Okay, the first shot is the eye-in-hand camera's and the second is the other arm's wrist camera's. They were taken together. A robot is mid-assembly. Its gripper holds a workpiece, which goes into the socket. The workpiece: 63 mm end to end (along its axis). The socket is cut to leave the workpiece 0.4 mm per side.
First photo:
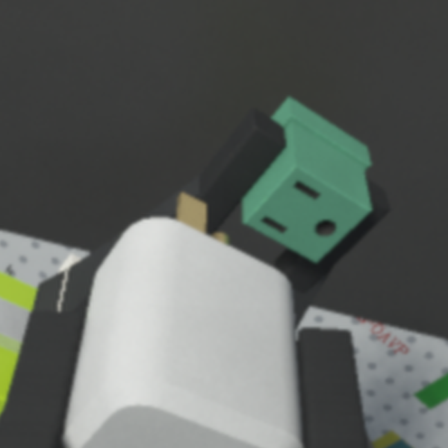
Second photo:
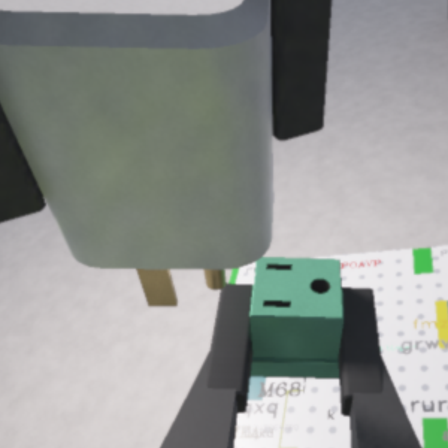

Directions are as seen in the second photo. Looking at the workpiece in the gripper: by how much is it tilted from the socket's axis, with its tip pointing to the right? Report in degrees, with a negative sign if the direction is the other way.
0
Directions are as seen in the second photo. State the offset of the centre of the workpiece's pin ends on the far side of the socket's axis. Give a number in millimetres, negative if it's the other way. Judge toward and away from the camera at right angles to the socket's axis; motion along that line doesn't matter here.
-6.4
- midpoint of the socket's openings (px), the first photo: (306, 217)
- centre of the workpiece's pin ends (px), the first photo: (197, 228)
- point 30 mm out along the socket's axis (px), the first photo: (315, 304)
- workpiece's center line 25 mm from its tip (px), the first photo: (192, 306)
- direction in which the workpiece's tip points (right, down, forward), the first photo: [0.03, -0.71, 0.70]
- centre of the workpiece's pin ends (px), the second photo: (190, 283)
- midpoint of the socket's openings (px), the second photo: (297, 285)
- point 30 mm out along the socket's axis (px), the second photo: (300, 194)
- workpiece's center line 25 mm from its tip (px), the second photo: (172, 198)
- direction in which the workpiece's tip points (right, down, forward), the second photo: [-0.02, 0.66, 0.75]
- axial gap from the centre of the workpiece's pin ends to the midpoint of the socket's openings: 11.3 mm
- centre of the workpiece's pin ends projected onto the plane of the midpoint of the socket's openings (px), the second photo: (197, 313)
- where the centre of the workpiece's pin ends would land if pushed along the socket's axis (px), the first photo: (199, 198)
